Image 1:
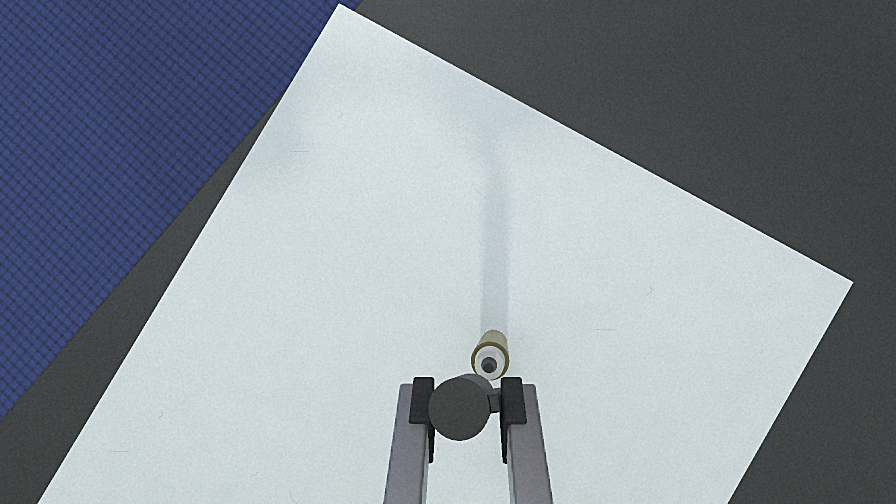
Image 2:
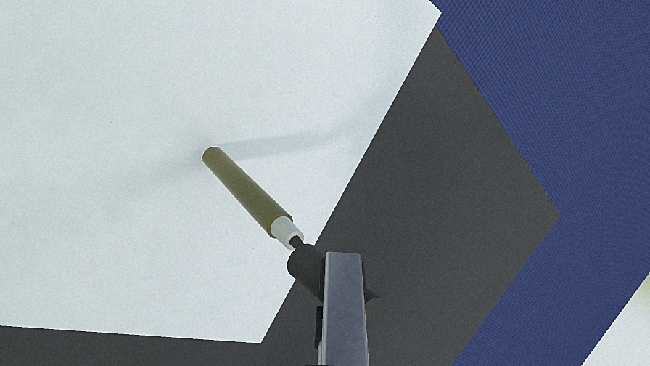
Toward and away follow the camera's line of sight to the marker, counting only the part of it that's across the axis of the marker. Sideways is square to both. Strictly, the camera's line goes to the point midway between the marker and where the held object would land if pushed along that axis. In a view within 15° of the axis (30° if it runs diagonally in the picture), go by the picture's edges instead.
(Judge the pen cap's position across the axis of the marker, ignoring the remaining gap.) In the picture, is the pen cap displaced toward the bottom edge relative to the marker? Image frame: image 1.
Yes

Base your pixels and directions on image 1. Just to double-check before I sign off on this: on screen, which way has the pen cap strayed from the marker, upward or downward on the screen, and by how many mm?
Downward, 7.8 mm

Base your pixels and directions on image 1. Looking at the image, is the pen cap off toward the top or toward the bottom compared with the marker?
It's off toward the bottom of the image.

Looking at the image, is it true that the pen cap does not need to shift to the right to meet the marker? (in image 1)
No

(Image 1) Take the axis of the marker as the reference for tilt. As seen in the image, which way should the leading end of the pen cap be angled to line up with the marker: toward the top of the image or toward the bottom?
top

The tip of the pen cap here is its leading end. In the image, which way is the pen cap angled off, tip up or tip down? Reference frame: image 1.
Tip down

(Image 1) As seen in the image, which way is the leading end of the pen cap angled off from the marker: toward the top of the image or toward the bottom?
bottom
